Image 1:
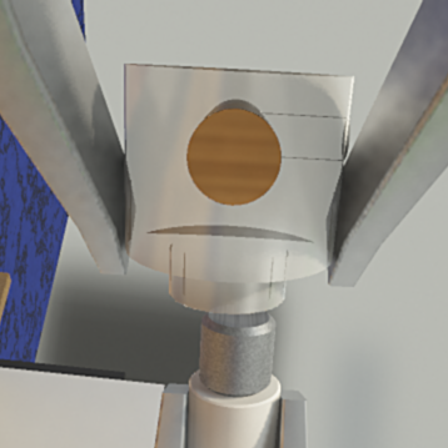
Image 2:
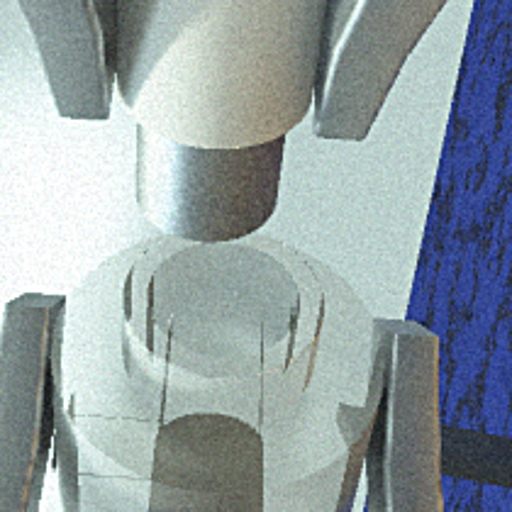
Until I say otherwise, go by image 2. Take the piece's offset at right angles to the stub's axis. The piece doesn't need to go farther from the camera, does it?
Yes, it does.

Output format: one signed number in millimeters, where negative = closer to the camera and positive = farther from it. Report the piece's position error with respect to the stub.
-11.0

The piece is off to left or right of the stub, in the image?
Right

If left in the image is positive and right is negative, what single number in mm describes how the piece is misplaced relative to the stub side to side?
-4.4 mm
